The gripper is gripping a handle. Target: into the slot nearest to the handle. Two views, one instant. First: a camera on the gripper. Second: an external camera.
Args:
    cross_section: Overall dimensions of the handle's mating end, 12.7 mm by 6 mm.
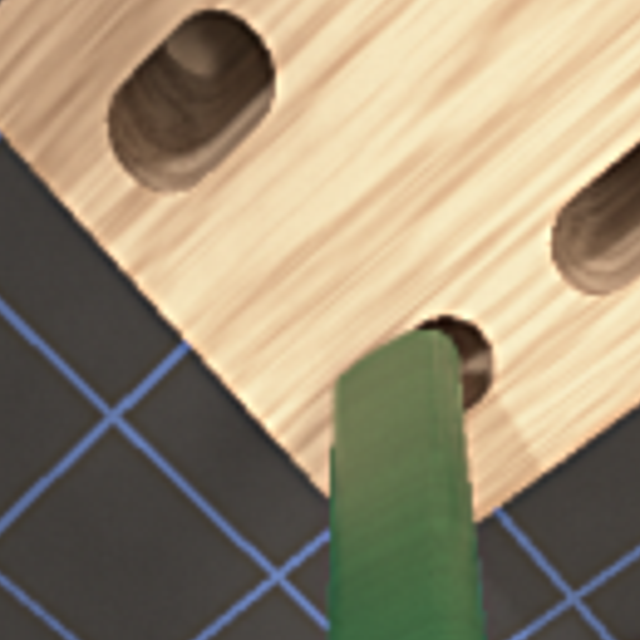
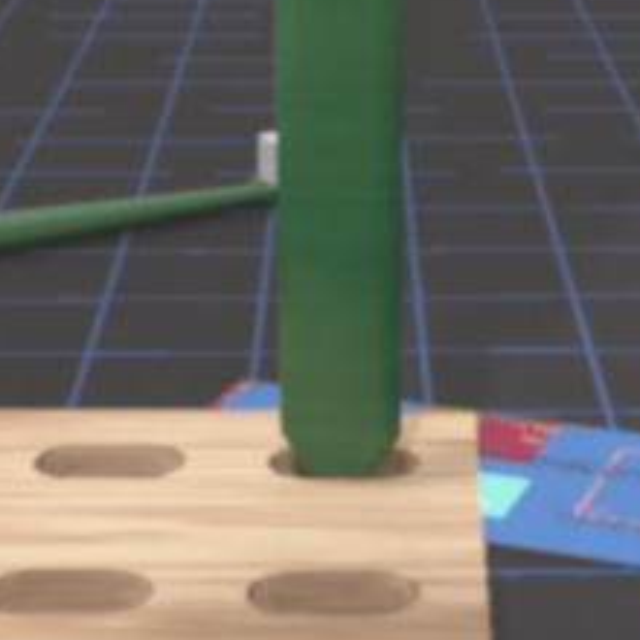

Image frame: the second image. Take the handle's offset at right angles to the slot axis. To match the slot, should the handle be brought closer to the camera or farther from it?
Farther

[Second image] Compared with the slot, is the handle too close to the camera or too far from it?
Too close

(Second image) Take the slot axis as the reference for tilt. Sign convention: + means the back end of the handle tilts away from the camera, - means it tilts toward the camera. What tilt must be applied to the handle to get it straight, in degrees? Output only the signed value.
-3.4

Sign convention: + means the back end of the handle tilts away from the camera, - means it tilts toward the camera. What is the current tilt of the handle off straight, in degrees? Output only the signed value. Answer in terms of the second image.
+3.4

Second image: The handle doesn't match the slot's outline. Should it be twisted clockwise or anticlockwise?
anticlockwise

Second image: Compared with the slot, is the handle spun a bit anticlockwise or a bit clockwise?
clockwise
